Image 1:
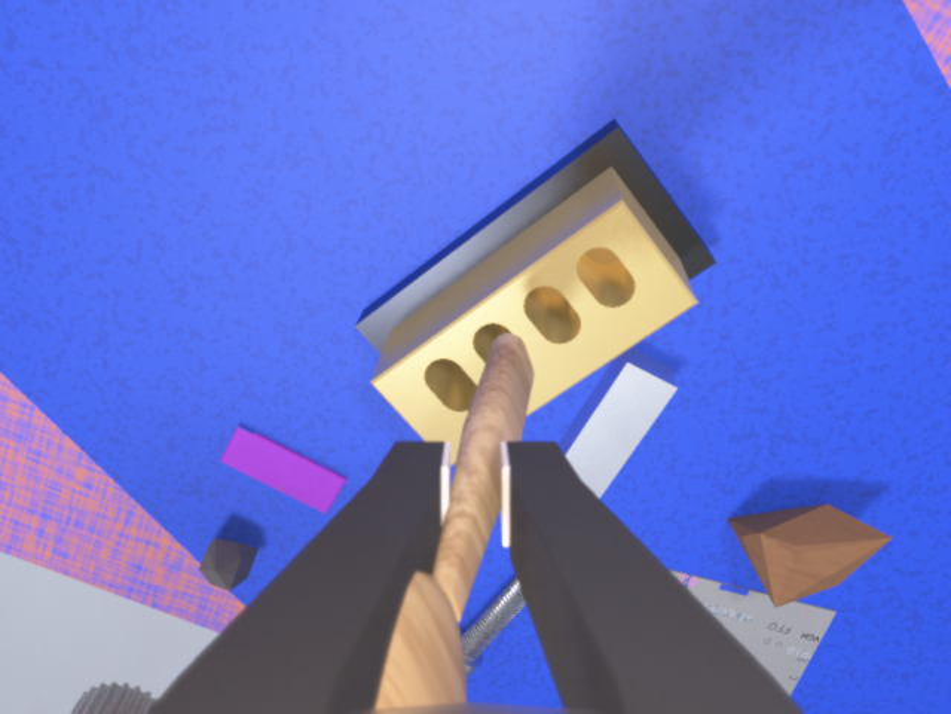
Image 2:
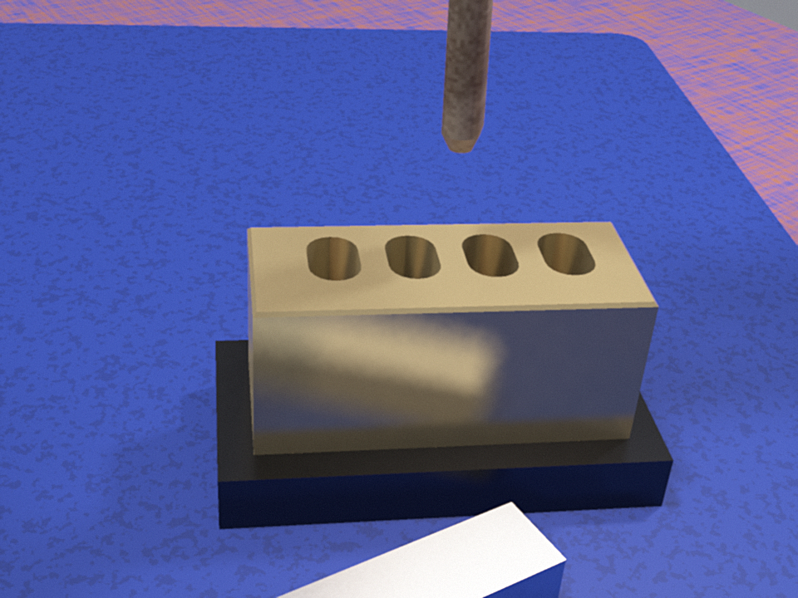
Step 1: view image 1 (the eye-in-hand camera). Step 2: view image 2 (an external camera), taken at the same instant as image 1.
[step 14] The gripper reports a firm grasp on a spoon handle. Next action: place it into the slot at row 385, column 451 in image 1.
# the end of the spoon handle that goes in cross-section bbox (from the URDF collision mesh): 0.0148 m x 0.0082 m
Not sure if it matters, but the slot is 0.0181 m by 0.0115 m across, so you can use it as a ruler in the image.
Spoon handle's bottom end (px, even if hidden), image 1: (514, 355)
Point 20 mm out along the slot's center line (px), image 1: (444, 420)
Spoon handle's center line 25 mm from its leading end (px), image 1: (503, 395)
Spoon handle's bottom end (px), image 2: (461, 145)
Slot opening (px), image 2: (333, 258)
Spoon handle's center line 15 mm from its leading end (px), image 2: (466, 78)
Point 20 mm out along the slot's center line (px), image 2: (336, 177)
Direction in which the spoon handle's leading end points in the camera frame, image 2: [-0.03, 0.88, 0.47]
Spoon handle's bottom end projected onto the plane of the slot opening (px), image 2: (451, 243)
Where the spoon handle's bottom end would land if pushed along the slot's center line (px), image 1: (517, 317)

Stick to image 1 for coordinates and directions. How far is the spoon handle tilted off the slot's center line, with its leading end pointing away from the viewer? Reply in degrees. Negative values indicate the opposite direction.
4

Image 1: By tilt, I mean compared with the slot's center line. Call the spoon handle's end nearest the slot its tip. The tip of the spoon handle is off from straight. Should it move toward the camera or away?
toward

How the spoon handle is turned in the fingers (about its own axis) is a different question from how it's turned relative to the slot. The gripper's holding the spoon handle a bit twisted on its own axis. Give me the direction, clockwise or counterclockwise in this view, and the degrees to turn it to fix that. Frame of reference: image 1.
Clockwise, 19°

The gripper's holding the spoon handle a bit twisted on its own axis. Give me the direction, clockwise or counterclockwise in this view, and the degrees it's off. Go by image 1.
Counterclockwise, 19°

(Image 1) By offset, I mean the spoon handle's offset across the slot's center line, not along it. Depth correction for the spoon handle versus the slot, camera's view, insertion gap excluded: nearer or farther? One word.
farther

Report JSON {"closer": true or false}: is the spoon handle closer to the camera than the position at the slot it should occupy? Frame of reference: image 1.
{"closer": true}

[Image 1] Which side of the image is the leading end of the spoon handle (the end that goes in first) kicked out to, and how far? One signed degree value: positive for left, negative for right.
-5°

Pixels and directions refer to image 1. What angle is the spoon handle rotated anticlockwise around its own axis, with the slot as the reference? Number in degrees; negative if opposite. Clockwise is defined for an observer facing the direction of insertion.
-19

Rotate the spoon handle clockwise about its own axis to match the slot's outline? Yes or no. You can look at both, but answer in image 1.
No

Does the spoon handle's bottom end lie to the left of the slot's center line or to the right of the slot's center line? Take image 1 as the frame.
Right
